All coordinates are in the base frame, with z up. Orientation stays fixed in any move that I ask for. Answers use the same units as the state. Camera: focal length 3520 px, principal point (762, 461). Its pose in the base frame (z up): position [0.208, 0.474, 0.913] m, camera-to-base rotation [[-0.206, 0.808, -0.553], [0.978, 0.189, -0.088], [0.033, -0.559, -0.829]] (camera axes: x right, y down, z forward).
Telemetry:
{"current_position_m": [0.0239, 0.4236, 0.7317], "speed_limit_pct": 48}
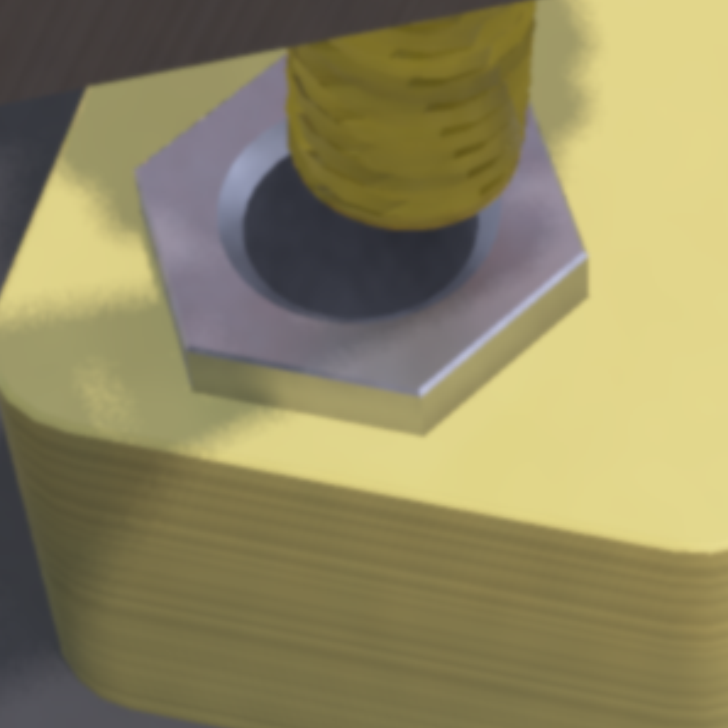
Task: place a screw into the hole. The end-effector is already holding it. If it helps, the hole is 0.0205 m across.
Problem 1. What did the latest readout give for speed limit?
48%

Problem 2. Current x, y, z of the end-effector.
[0.0239, 0.4236, 0.7317]

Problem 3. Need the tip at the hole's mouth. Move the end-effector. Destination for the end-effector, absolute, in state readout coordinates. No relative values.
[0.0218, 0.4182, 0.7187]
